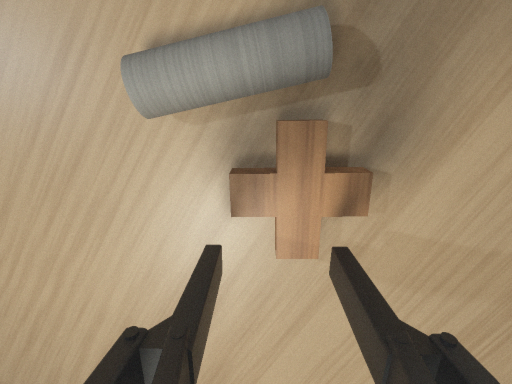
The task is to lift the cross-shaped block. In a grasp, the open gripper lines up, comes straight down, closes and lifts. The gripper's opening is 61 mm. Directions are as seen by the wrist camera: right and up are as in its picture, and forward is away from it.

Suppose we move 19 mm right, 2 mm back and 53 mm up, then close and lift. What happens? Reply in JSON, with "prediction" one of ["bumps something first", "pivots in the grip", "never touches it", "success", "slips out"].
{"prediction": "never touches it"}
